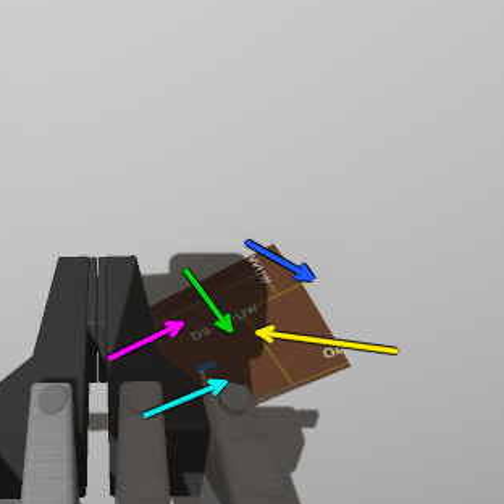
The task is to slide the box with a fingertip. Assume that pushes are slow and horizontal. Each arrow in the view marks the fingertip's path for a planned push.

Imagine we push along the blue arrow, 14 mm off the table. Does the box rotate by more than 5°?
Yes.
